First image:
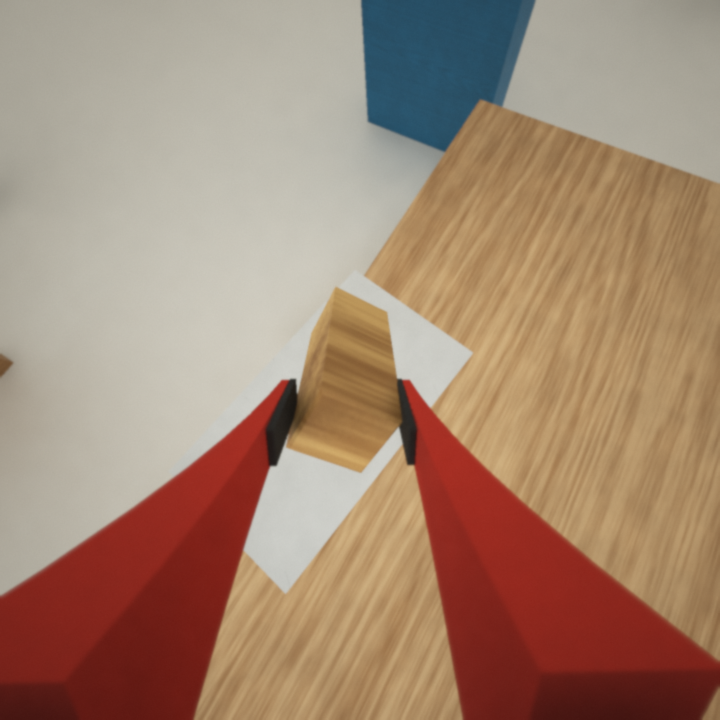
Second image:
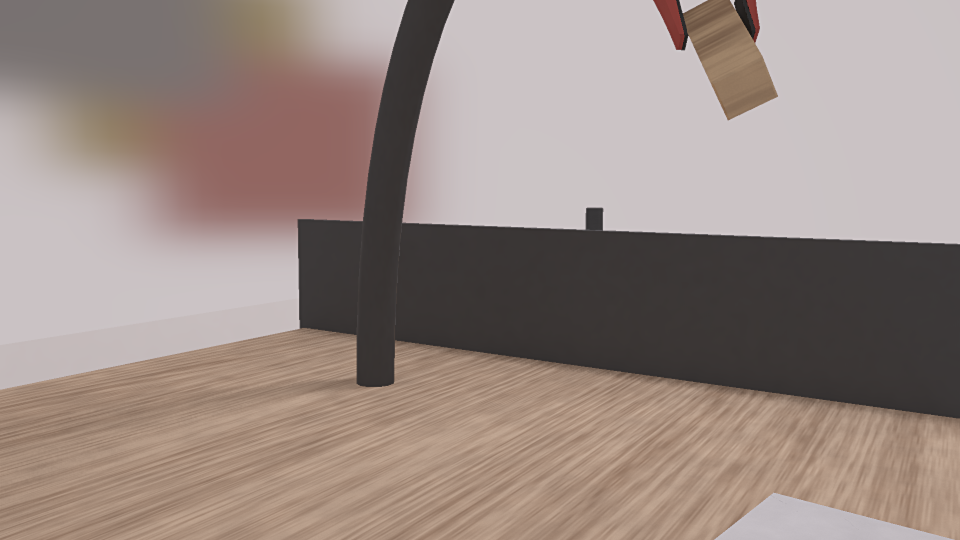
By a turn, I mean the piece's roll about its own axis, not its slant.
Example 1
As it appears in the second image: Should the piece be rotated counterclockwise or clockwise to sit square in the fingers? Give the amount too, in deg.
clockwise, 28°

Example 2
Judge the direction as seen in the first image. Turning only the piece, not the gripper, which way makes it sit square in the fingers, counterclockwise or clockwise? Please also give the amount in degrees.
counterclockwise, 28°

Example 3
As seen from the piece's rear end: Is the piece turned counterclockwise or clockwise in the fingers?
clockwise
